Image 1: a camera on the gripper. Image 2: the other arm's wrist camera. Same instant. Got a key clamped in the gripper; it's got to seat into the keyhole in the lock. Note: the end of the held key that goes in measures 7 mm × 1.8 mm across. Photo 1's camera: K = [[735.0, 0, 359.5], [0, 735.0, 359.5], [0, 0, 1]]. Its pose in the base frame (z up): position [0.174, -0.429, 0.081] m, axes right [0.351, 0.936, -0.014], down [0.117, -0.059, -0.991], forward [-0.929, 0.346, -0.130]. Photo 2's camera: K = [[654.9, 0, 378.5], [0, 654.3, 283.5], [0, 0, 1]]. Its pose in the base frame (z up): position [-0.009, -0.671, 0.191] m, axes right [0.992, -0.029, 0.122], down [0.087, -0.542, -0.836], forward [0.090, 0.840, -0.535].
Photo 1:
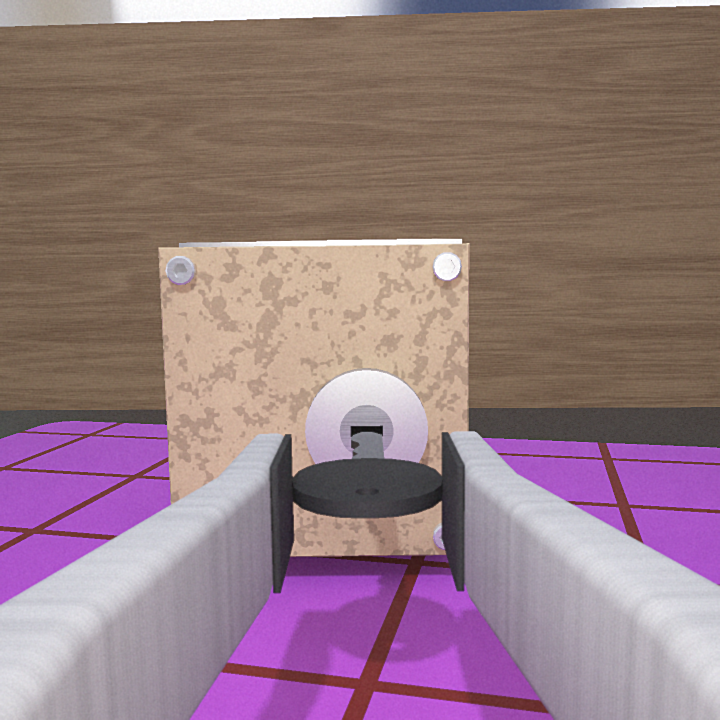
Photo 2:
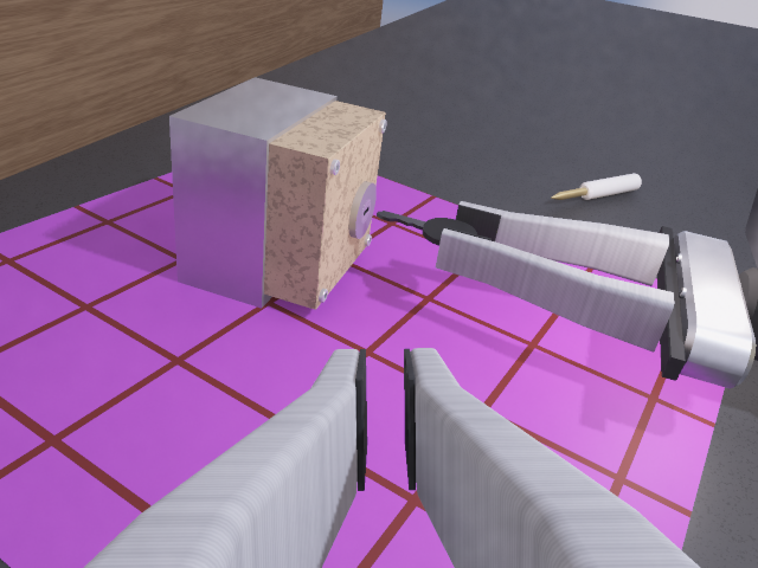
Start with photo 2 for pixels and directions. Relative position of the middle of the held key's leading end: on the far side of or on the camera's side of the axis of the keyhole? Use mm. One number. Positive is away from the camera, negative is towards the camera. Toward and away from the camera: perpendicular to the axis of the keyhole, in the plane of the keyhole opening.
-0.2
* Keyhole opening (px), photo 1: [366, 431]
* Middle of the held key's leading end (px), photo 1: [366, 435]
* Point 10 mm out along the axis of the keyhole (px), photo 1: [366, 441]
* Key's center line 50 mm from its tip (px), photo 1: [367, 506]
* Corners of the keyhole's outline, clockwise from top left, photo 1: [350, 426], [382, 425], [382, 436], [350, 436]
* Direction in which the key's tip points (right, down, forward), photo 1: [0.01, -0.13, 0.99]
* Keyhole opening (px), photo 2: [366, 211]
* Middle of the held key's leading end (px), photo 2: [377, 213]
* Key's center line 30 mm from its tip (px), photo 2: [433, 228]
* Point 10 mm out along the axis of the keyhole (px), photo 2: [384, 216]
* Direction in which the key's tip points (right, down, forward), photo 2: [-0.94, -0.27, 0.22]
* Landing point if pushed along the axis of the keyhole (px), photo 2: [366, 210]
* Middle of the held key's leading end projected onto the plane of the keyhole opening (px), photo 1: [366, 429]
